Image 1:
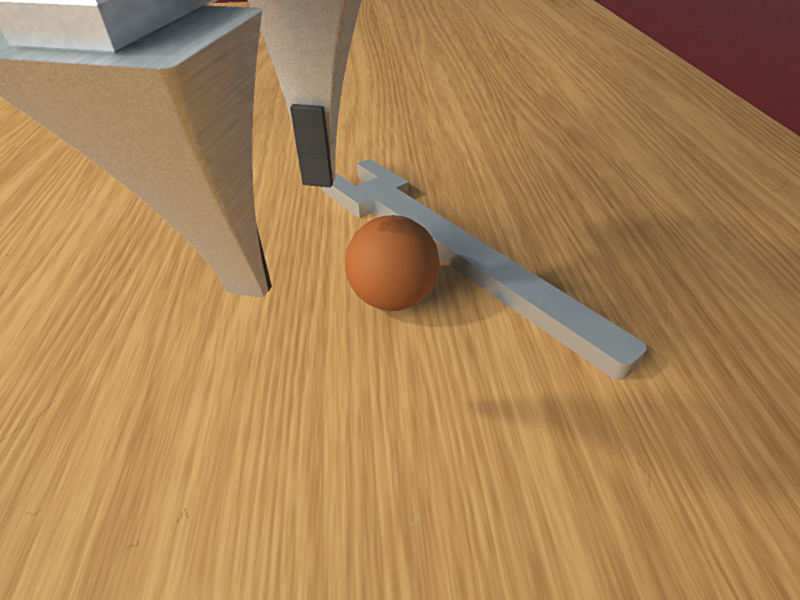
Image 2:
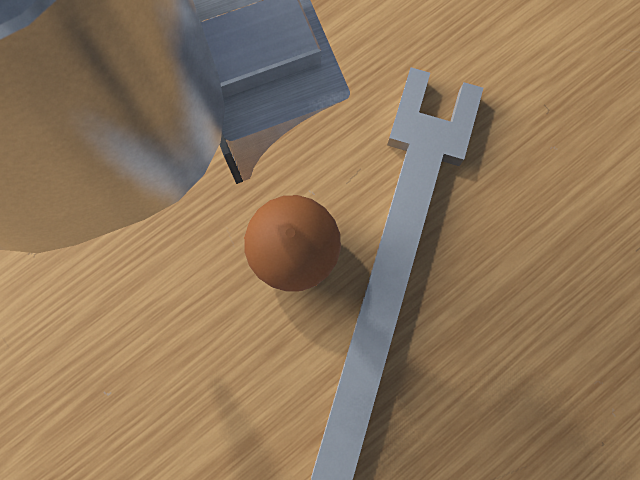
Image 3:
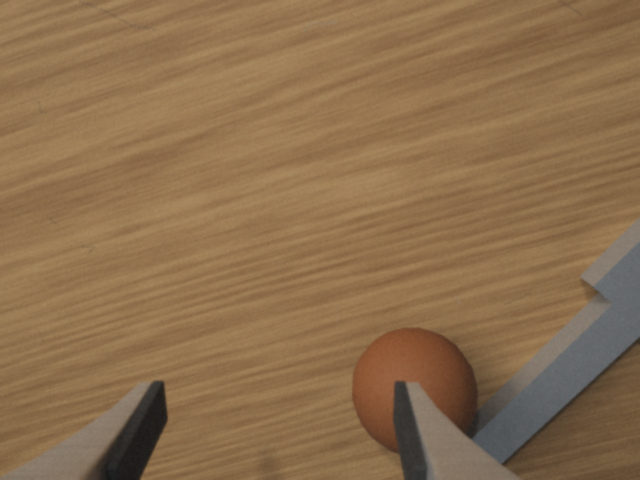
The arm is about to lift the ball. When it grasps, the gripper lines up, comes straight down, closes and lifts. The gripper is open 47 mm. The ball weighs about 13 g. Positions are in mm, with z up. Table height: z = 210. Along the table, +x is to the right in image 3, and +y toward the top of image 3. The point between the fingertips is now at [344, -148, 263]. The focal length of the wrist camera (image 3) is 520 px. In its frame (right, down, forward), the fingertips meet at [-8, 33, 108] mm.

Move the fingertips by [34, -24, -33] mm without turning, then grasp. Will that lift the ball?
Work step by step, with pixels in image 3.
Open fingertips: [329, 407] and [498, 407]
Their height above the table: 20 mm
Way in: clear.
The fingers overlap it by 14 mm from their tips.
Width at the pads: 33 mm
Once gripped, the pads press on it about 10° from head-on.
Weight: about 13 g
Center of mass: [413, 390], 4 mm horizontally from the middle of where it's gripped
The pads can hold that.
Answer: Yes.
